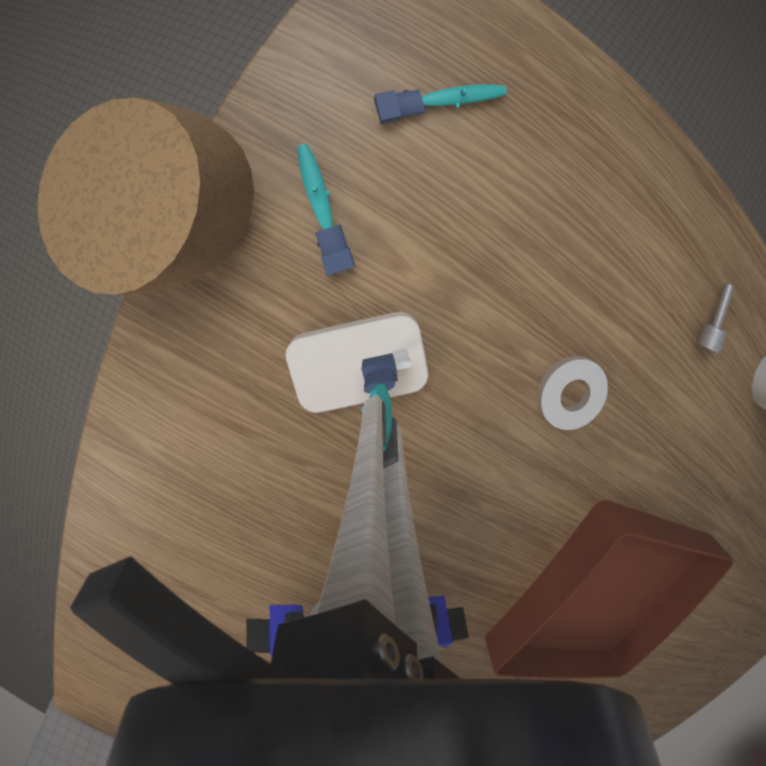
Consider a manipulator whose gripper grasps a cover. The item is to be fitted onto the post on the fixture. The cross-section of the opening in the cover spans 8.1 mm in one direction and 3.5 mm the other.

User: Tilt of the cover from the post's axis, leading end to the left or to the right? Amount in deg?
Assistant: 4 degrees right
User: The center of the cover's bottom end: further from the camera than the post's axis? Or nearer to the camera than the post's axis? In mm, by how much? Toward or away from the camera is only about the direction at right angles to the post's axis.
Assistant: 3.0 mm nearer
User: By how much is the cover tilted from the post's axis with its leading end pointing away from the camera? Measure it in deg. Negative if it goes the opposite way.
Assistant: -4
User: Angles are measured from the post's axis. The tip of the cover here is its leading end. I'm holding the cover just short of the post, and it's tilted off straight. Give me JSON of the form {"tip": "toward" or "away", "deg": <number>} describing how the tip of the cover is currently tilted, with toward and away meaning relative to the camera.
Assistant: {"tip": "toward", "deg": 4}
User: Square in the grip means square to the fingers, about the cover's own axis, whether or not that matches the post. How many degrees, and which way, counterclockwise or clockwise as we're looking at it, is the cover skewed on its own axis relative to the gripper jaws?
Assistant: 18 degrees clockwise
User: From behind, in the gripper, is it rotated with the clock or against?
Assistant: with
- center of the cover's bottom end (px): (379, 365)
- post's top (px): (403, 365)
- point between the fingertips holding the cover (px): (382, 414)
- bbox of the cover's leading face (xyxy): [361, 352, 397, 378]
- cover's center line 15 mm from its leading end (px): (379, 379)
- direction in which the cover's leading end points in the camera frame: [0.00, -0.44, 0.90]
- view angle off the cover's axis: 24 degrees
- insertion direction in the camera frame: [-0.05, -0.36, 0.93]
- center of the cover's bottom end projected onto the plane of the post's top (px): (379, 364)
